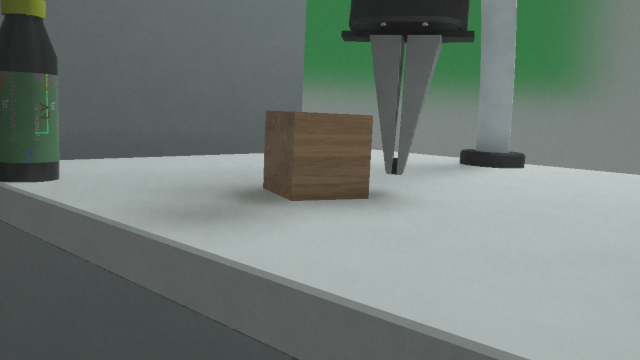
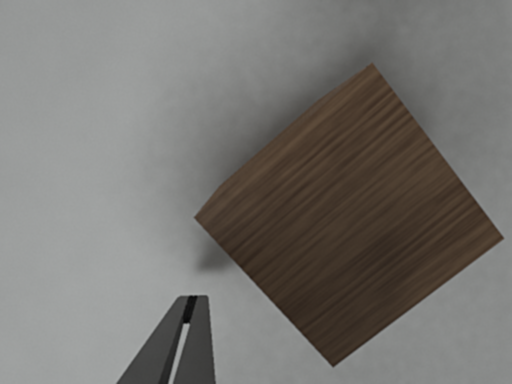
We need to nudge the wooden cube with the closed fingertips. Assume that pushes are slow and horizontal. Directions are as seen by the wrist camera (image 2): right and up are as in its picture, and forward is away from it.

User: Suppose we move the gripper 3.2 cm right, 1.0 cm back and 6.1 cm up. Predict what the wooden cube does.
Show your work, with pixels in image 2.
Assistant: The push goes from [193, 298] to [261, 166].
In image 2, it goes mostly up.
The center of mass is at [324, 205]. Projected to the push's height, it's at [314, 197].
The push's line passes left of the center of mass.
Pushing up, left of the center of mass, turns it clockwise.
Answer: It slides, and turns clockwise by about 25° (seen from above).
